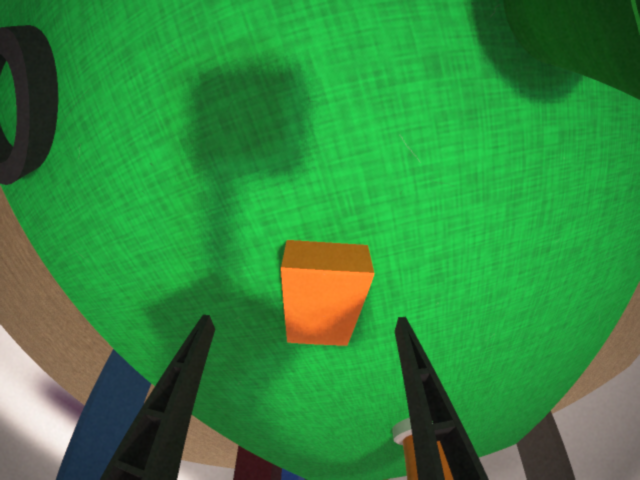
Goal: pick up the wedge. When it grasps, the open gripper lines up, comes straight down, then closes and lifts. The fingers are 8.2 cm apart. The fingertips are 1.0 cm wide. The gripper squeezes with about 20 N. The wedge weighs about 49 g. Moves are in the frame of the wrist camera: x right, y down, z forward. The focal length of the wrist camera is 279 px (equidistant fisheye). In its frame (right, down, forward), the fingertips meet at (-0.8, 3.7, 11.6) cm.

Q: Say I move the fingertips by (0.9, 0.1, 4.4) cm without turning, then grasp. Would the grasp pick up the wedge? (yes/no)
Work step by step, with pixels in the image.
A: Open fingertips: (254, 304) and (391, 304)
Their height above the table: 1.3 cm
Way in: clear.
The fingers overlap it by 0.5 cm from their tips.
Width at the pads: 4.4 cm
Once gripped, the pads press on it about 5° from head-on.
Weight: about 49 g
Center of mass: (323, 296), 0.3 cm horizontally from the middle of where it's gripped
The pads can hold that.
Answer: yes

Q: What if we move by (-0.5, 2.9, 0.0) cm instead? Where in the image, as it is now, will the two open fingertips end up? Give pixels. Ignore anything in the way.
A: (209, 378) and (382, 383)

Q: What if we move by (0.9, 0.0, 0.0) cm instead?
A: (230, 323) and (414, 323)

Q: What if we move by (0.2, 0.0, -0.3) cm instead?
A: (214, 324) and (403, 326)

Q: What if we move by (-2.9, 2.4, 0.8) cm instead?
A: (173, 356) and (329, 368)

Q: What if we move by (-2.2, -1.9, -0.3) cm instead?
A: (166, 280) and (348, 284)

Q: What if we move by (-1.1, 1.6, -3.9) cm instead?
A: (154, 389) and (390, 406)
